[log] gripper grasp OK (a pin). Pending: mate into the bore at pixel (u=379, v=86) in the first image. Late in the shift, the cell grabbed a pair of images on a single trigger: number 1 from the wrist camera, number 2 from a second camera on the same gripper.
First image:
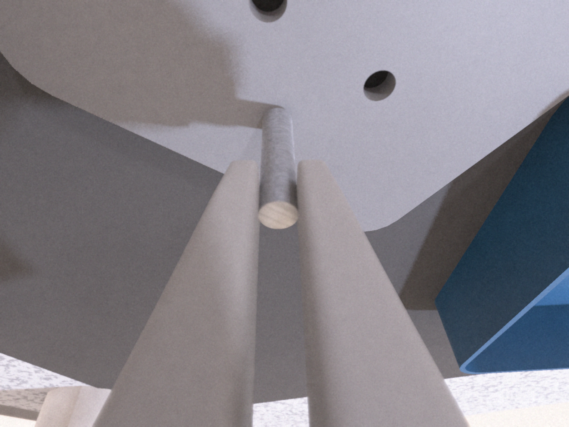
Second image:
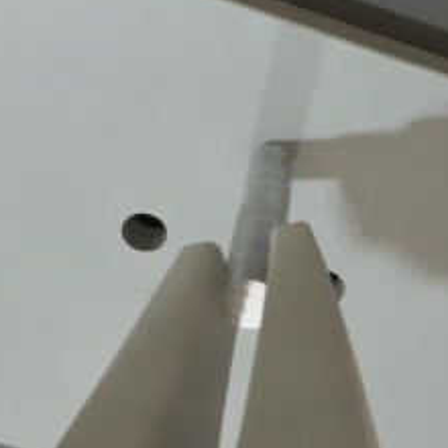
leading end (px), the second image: [270, 164]
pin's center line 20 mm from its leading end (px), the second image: [258, 243]
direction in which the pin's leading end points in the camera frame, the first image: [-0.02, -0.73, 0.68]

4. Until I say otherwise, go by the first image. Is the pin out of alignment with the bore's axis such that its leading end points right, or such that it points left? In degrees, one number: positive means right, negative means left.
1
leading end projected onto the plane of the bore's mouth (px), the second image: [271, 161]
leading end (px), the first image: [277, 121]

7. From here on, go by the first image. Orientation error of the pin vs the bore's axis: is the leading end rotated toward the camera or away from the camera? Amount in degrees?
away, 1 deg
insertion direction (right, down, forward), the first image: [-0.04, -0.74, 0.67]
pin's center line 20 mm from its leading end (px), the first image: [277, 172]

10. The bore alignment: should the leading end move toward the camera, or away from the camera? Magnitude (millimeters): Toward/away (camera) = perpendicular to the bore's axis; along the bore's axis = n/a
0 mm
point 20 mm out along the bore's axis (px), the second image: [110, 316]
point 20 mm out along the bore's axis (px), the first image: [403, 135]
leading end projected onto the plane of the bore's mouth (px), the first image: [277, 118]
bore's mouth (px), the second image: [144, 232]
